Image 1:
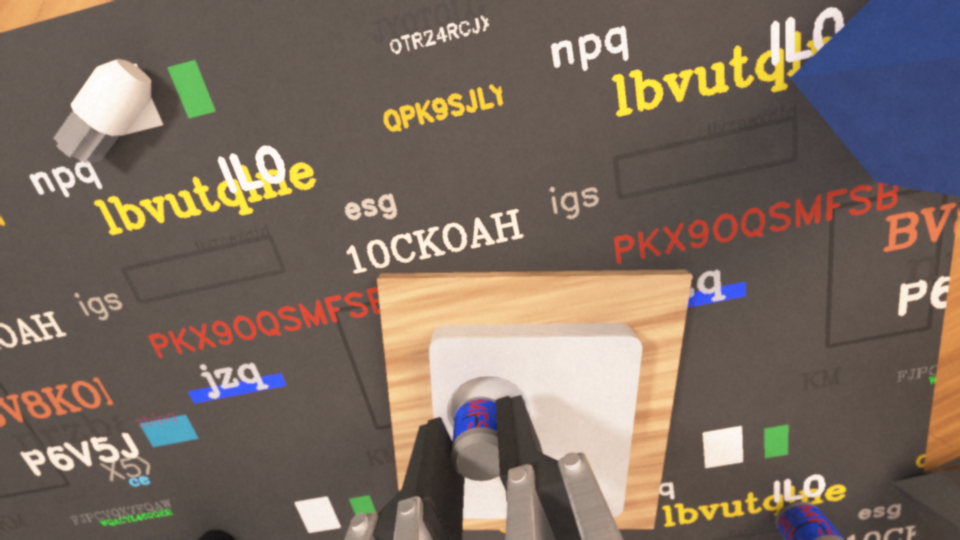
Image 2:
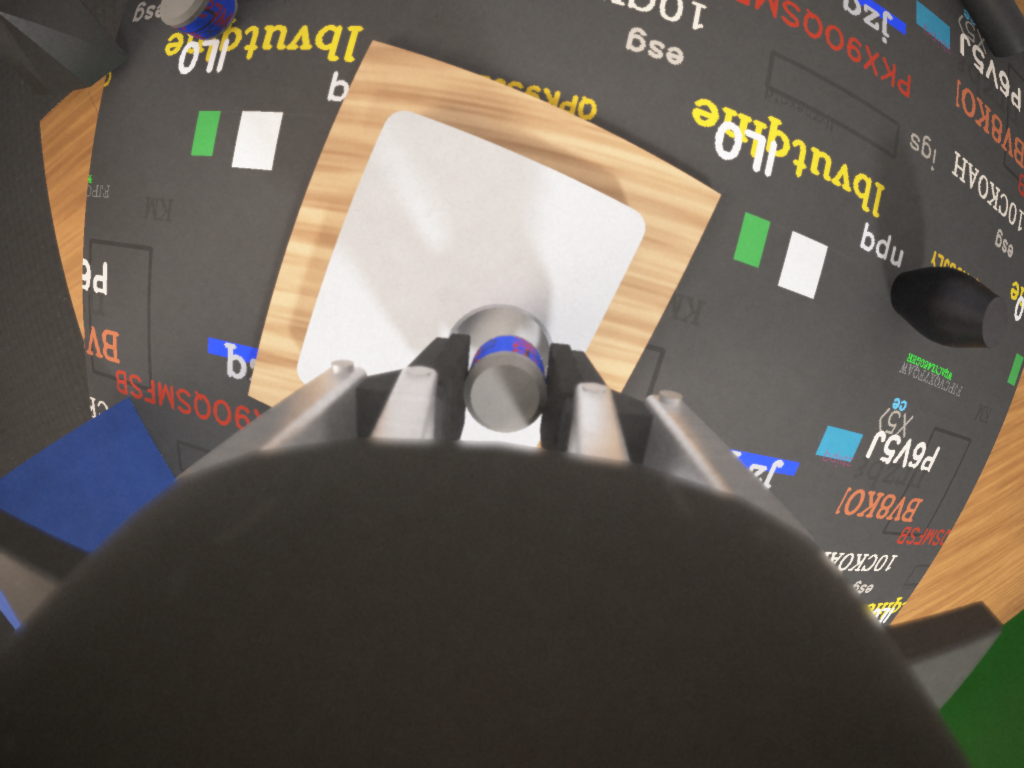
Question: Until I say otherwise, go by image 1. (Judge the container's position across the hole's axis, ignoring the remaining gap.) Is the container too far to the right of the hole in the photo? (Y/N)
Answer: N
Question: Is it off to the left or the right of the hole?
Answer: left
